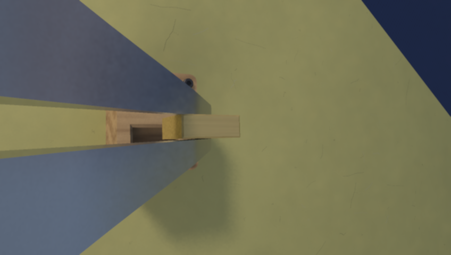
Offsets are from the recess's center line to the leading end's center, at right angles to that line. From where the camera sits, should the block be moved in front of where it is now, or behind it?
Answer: in front

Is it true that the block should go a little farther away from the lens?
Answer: No

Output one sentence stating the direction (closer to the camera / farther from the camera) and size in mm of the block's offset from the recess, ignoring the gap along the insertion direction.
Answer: The block is 3.5 mm farther from the camera.

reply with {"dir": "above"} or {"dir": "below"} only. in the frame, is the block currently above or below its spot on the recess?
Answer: {"dir": "above"}
